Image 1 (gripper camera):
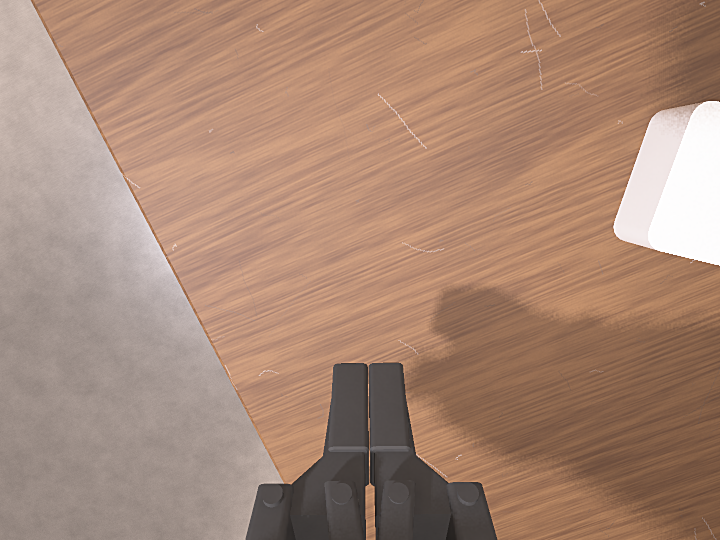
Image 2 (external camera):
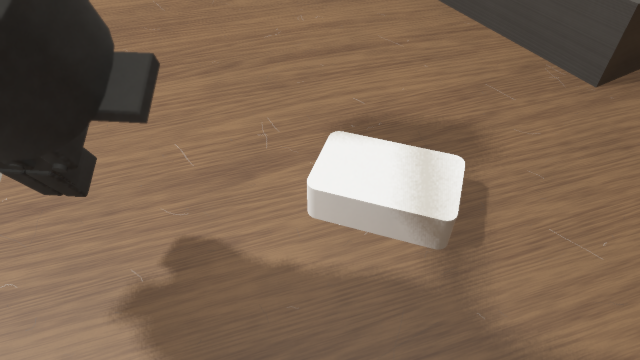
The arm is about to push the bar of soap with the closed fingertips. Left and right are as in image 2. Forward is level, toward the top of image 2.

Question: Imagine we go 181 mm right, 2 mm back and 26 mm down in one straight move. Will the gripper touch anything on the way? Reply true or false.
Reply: false
